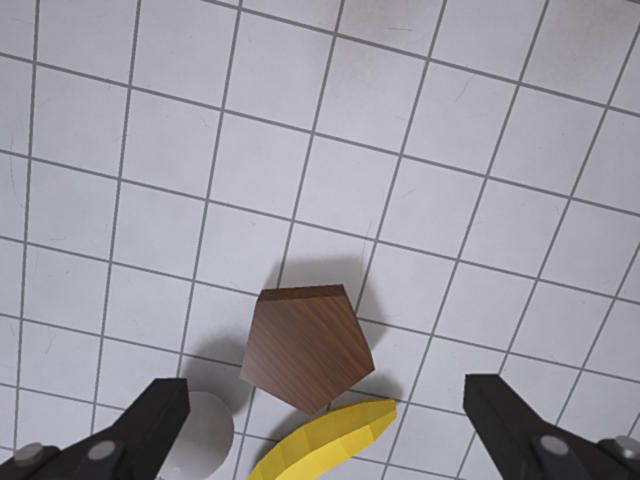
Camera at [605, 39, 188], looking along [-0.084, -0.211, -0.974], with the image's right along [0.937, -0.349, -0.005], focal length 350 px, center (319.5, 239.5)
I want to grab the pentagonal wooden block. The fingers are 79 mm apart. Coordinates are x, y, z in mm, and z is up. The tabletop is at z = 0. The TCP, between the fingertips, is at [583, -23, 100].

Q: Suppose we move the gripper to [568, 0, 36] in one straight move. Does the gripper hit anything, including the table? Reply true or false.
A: false
